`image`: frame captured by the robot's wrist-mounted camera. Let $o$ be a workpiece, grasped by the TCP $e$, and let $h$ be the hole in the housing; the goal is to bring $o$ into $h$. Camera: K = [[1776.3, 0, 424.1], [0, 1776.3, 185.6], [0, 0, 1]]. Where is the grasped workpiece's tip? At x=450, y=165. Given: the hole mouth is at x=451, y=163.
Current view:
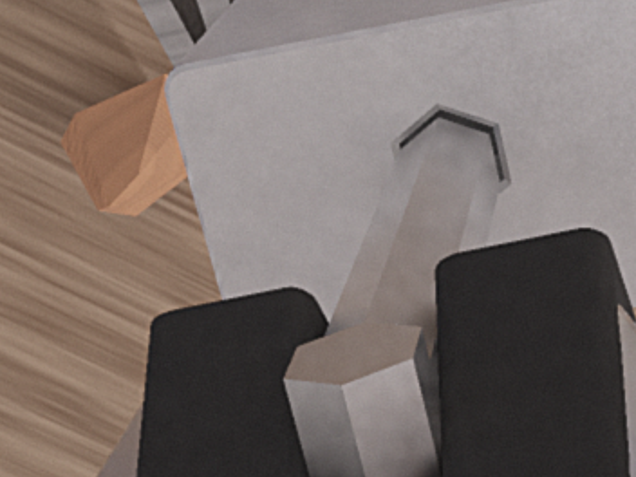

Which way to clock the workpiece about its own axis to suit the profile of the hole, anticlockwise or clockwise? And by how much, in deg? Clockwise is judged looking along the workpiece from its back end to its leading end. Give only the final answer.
0 degrees
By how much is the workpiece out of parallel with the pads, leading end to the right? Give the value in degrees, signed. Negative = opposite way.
0
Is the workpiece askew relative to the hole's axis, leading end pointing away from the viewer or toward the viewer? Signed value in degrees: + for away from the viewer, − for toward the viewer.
0
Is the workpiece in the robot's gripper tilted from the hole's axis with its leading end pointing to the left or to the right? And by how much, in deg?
0 degrees
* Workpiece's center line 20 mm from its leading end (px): x=418, y=267
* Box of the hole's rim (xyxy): [399, 113, 502, 212]
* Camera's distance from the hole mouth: 12.9 cm
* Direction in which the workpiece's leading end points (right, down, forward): [0.11, -0.33, 0.94]
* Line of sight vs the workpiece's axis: 19 degrees
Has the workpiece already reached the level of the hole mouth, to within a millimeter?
Yes
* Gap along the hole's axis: 0 mm
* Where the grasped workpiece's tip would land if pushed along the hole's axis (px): x=450, y=164
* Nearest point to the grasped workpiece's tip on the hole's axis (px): x=450, y=164
